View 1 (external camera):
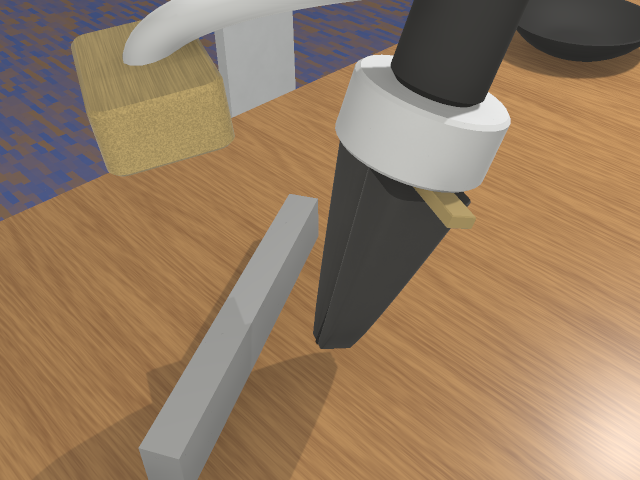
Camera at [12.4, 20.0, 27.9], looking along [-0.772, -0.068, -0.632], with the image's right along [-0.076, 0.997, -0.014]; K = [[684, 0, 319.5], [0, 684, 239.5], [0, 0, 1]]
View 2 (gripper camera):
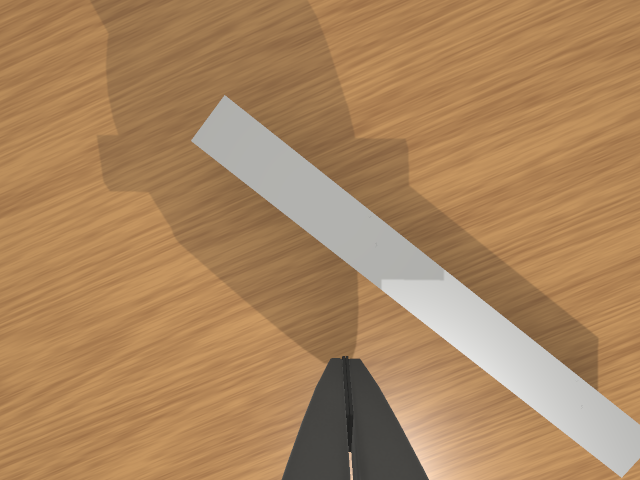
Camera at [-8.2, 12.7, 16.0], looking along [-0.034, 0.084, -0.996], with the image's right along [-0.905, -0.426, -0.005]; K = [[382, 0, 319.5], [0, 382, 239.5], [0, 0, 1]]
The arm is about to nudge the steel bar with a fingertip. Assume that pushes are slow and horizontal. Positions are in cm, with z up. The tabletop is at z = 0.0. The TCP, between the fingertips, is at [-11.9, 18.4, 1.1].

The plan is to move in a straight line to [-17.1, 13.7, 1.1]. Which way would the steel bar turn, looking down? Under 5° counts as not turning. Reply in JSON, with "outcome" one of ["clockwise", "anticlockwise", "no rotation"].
{"outcome": "anticlockwise"}
